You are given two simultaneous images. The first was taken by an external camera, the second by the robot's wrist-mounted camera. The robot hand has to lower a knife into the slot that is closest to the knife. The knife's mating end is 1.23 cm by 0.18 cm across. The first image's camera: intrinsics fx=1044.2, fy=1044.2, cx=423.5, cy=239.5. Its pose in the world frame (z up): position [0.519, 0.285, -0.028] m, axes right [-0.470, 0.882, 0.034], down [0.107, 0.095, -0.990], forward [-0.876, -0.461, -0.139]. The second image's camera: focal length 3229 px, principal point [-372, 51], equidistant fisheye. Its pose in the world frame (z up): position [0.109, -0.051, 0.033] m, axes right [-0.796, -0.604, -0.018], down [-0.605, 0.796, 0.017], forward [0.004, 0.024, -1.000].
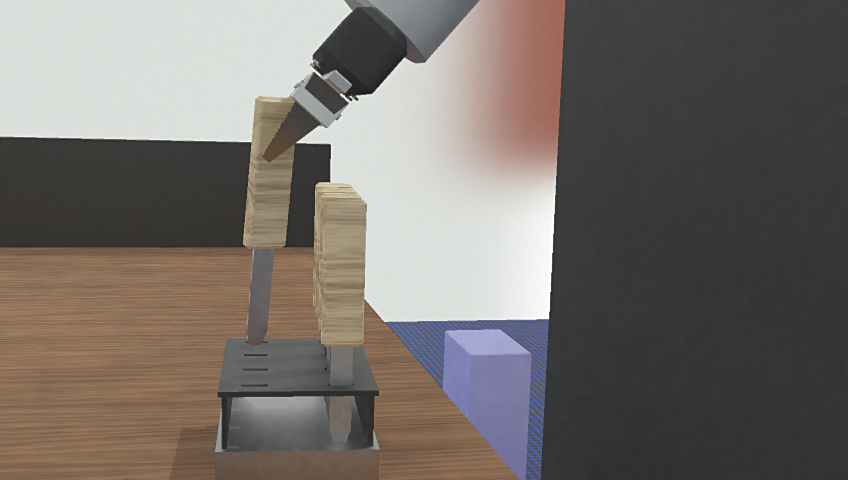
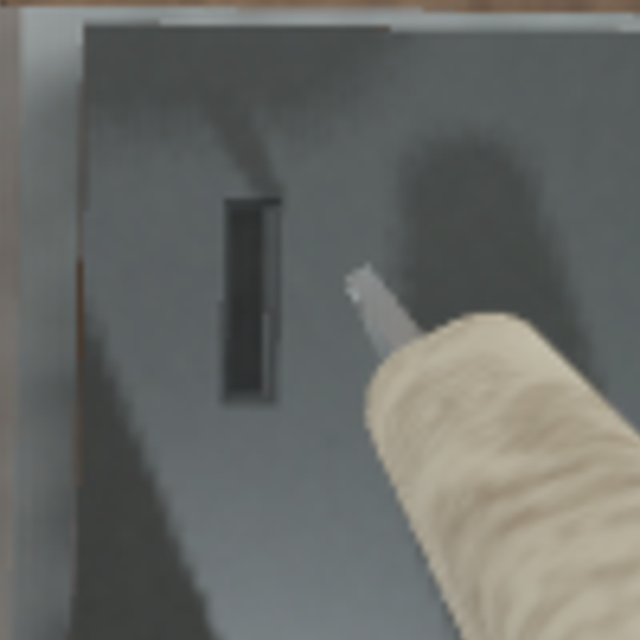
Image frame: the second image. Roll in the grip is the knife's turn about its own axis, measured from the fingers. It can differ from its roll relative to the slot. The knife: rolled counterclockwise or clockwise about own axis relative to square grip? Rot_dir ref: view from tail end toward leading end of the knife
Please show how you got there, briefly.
Across its leading end, its midline runs from [374, 339] to [386, 333]
Square in the fingers, that would run from [373, 336] to [386, 336]
So it's rolled about 26° counterclockwise
So: Counterclockwise
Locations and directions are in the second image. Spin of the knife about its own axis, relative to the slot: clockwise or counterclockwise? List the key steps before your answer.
Across its leading end, its midline runs from [374, 339] to [386, 333]
Matched to the slot, that would run from [373, 336] to [386, 336]
So it's rolled about 27° counterclockwise
So: Counterclockwise
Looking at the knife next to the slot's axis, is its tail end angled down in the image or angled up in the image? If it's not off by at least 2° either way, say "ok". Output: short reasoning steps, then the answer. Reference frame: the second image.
Leading end at [380, 336]
50 mm back along its center line: [506, 515]
If it were straight, that would be at [593, 441]
The difference has a component of 73.1 px down in the image
At about 20.09 px/mm, that's 73.1 / 20.09 = 3.6 mm
Its tail end leans asin(3.6 / 50) = 4° that way, so its leading end points up in the image
So: Down
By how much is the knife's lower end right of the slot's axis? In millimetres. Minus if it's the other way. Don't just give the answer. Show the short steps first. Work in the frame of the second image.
Leading end at [380, 336], slot at [251, 303]
Gap along the axis ≈ 21.8 mm
Pushed straight in, it lands at [315, 304]
Its miss has a component of 63.5 px right
Scale that way ≈ 13.79 px/mm
Offset = 63.5 / 13.79 = 4.6 mm
So: 4.6
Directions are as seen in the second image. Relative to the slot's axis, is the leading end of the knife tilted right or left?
Right
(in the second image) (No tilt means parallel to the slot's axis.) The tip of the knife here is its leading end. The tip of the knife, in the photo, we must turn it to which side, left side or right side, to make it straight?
left
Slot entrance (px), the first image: [254, 385]
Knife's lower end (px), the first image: [255, 344]
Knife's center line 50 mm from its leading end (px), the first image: [263, 258]
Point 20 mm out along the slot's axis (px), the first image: [255, 350]
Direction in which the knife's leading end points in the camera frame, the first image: [-0.12, 0.97, 0.21]
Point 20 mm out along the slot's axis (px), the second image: [305, 332]
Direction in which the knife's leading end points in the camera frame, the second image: [0.10, -0.09, 0.99]
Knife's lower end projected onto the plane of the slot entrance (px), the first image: [254, 383]
